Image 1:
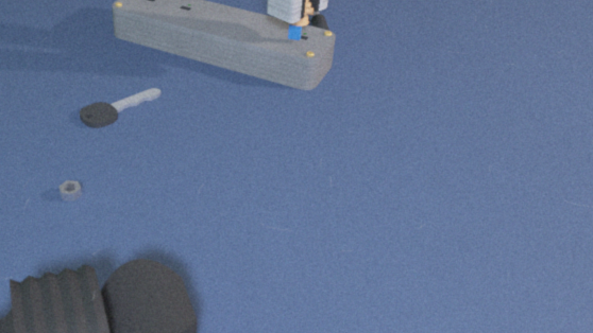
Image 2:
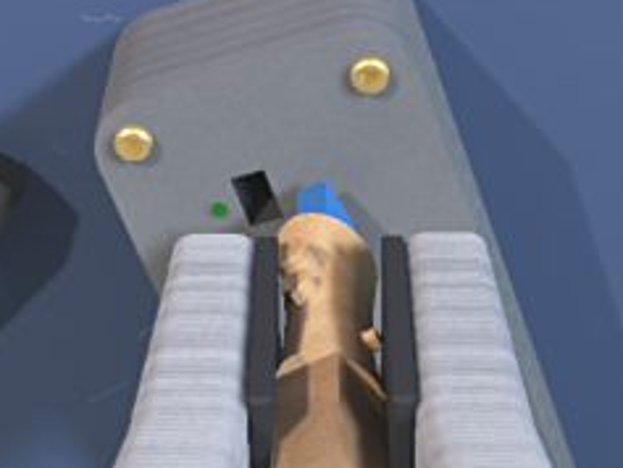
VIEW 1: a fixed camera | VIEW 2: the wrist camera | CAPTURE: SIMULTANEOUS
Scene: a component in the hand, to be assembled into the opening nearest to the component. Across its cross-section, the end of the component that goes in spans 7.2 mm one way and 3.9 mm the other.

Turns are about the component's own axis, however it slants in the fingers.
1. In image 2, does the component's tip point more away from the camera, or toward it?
away
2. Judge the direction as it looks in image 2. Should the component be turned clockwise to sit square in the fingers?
yes
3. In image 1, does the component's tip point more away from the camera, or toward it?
away
